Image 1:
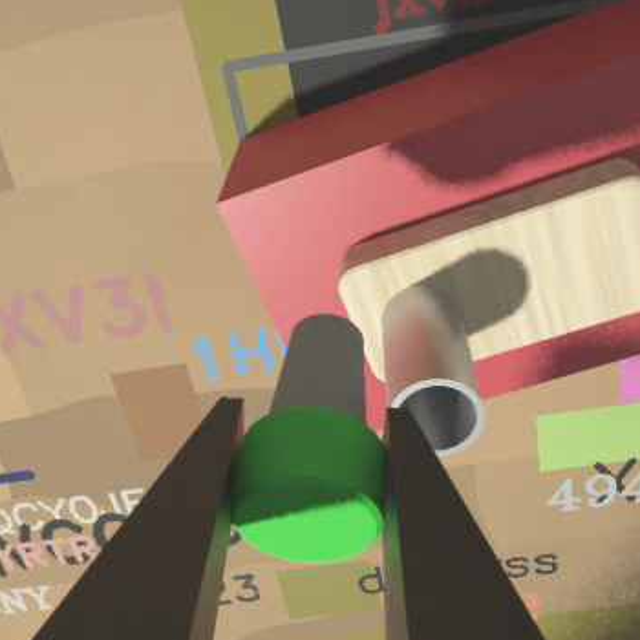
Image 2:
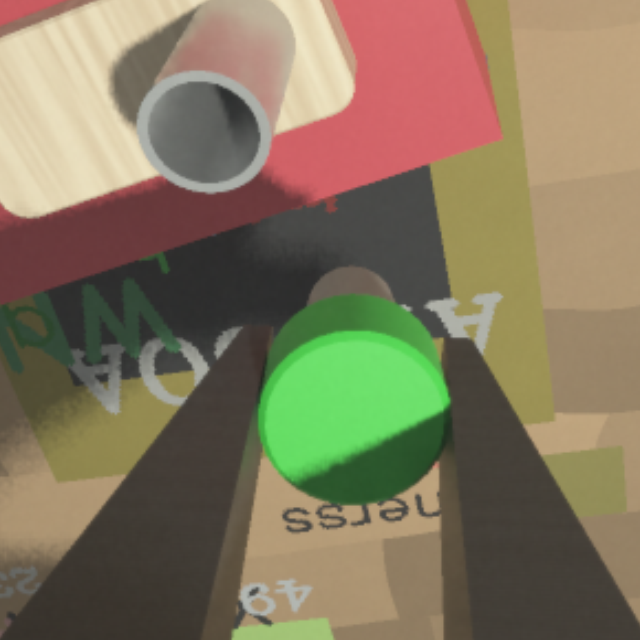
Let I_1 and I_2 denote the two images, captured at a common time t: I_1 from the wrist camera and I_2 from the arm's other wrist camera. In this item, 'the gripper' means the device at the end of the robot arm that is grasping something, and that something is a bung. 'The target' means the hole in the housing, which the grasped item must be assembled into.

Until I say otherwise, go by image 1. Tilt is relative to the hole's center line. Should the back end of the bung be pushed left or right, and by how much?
Right, 5°
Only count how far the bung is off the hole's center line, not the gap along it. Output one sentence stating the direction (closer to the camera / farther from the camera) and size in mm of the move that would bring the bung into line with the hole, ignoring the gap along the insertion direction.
Move it 29.6 mm farther from the camera.
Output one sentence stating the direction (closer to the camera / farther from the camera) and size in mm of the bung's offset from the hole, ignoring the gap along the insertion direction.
The bung is 29.6 mm closer to the camera.
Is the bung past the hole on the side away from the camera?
No
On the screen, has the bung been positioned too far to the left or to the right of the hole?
It has been positioned too far to the left.
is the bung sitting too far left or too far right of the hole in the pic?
too far left
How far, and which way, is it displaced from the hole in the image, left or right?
22.3 mm left
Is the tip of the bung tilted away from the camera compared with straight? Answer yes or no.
no
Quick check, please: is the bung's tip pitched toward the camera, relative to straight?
Yes
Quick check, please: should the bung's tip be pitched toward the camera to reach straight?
No
